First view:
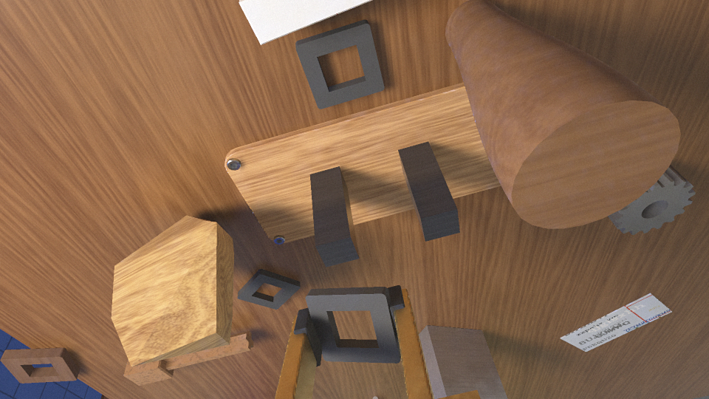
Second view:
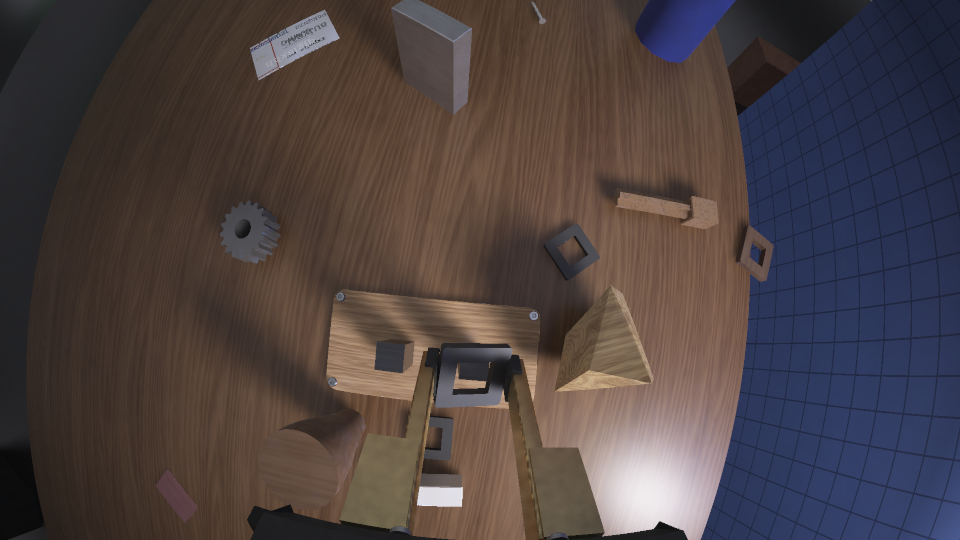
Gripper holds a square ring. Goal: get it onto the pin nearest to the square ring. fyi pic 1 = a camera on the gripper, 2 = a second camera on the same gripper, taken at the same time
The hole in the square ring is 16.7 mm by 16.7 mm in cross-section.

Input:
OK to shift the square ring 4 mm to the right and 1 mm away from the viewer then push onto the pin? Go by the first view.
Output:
No. That move goes the wrong way. Swing the square ring's tail end 20.6° to the right and 22.2° away from the viewer, pivoting on its leading end. Move the square ring 4 mm to the left and 1 mm away from the viewer. Then slide it straight on.
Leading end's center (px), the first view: [355, 321]
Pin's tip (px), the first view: [337, 252]
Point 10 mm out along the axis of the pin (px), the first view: [340, 271]
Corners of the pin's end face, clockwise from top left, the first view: [315, 246], [350, 237], [359, 258], [326, 267]
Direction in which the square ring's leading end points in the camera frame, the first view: [0.26, -0.39, 0.88]
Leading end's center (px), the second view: [470, 373]
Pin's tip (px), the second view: [474, 366]
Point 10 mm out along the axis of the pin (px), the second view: [475, 368]
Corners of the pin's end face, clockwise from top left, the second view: [461, 350], [490, 352], [487, 381], [458, 379]
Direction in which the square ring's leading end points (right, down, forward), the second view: [-0.28, -0.29, 0.91]
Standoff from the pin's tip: 34 mm
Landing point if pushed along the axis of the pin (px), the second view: [467, 365]
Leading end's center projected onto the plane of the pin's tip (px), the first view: [345, 250]
